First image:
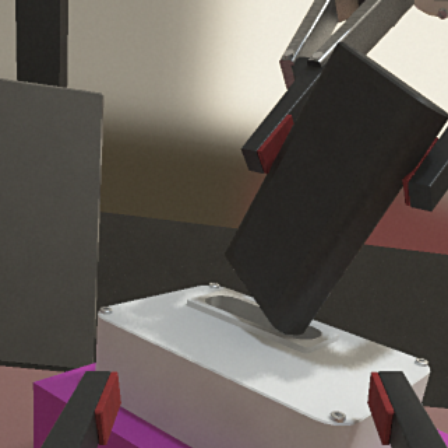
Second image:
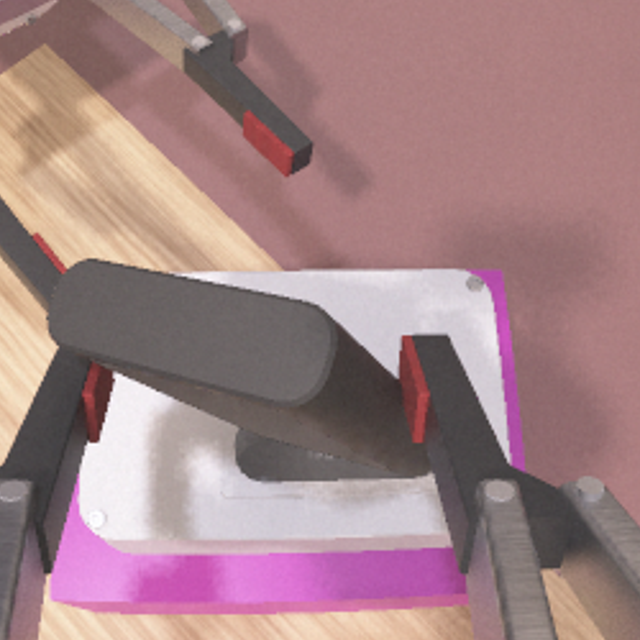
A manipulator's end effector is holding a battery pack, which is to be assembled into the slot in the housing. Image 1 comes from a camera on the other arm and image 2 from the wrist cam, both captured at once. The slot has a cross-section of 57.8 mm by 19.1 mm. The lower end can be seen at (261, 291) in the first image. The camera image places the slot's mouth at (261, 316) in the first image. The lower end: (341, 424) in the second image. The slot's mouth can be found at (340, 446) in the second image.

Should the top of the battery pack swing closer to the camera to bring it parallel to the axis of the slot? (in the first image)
no
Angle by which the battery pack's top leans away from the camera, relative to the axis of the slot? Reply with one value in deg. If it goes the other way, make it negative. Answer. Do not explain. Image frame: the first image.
-10
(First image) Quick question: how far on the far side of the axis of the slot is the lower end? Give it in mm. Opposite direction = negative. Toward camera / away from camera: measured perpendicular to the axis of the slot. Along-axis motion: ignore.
-3.0
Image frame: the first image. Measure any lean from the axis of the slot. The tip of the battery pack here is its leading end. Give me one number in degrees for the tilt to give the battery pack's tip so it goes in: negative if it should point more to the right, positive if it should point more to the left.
-20°
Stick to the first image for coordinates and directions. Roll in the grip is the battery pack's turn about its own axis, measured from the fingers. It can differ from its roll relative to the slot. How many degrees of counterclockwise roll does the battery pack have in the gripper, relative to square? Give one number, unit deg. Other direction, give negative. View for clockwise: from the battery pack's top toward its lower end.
-18
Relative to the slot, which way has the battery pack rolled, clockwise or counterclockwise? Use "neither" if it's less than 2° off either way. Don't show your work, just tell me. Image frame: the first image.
clockwise
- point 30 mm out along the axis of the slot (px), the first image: (271, 248)
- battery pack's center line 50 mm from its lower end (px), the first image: (323, 188)
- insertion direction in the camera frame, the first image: [-0.13, 0.91, 0.39]
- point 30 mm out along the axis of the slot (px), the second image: (351, 417)
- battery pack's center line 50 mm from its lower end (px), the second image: (272, 383)
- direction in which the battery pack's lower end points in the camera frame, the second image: [0.38, 0.29, 0.88]
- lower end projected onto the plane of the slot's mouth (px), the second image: (337, 435)
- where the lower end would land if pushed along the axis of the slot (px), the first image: (258, 317)
